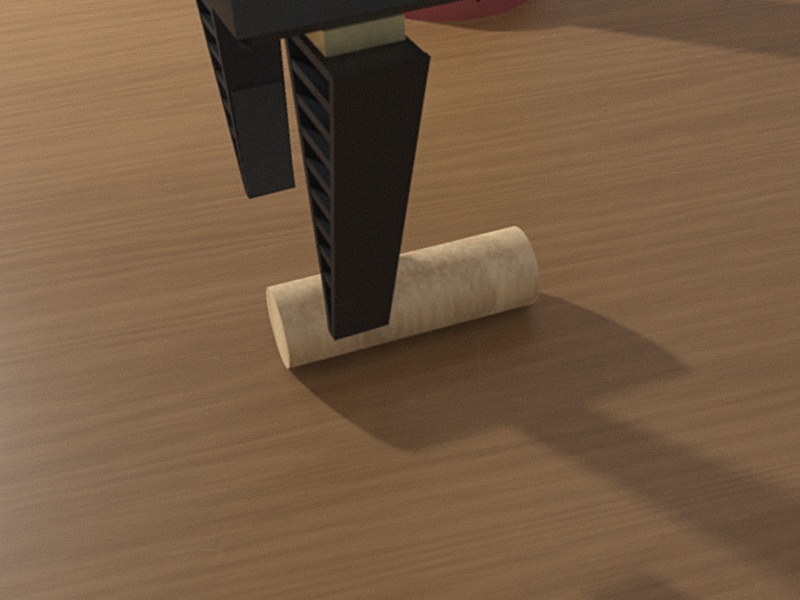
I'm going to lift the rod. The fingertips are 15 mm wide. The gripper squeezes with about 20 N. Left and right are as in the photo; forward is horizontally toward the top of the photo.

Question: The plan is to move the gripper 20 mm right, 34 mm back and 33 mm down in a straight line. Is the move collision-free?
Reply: No
